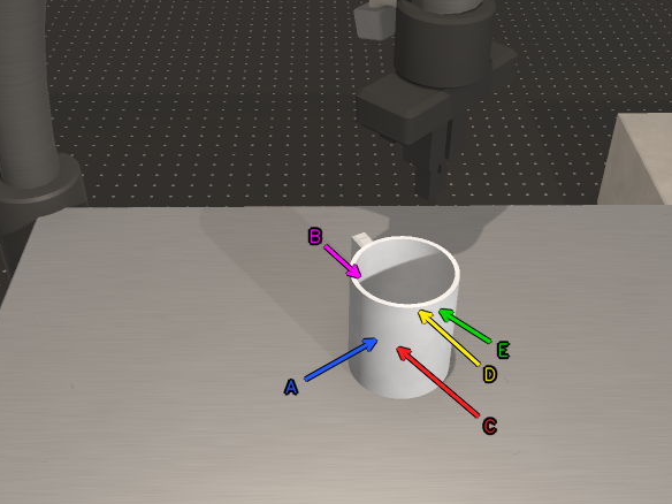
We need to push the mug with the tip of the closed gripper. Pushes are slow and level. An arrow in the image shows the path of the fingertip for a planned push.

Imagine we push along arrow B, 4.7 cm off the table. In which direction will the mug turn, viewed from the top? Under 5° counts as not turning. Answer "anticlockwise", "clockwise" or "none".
none
